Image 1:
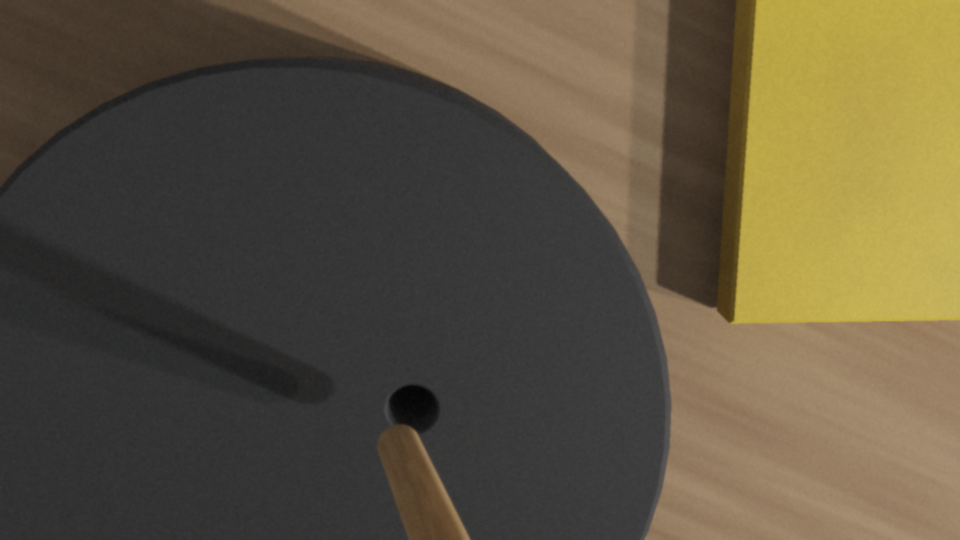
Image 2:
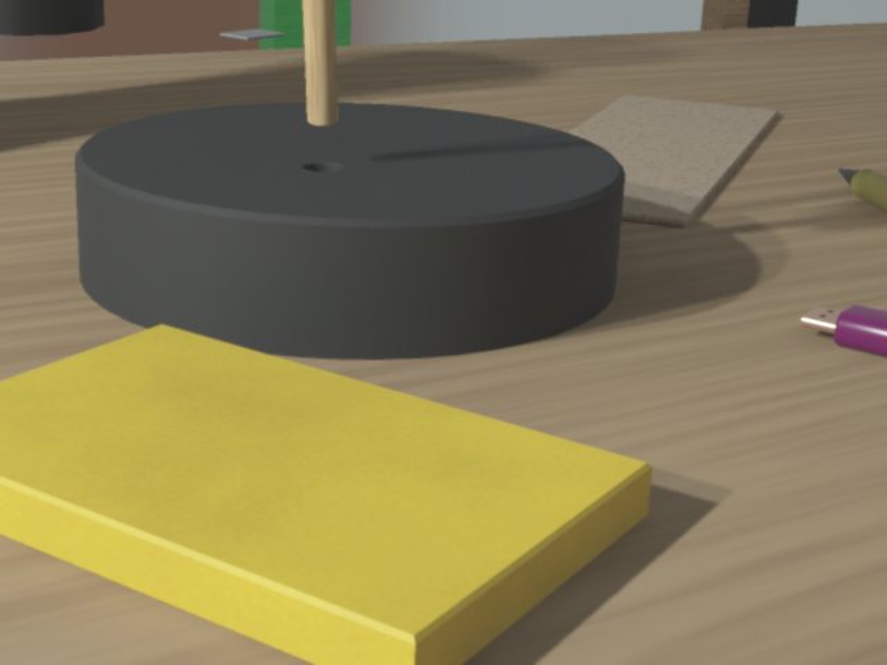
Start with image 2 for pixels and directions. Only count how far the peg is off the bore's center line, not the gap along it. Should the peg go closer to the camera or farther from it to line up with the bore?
Closer
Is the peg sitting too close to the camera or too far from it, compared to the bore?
Too far
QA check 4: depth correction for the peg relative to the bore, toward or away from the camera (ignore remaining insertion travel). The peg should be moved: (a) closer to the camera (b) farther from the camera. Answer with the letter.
a
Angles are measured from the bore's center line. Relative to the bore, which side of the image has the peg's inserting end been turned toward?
Right
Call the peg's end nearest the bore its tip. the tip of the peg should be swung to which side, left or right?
left
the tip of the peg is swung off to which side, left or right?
right
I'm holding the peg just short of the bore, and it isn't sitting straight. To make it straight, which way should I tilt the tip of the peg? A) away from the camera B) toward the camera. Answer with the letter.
B
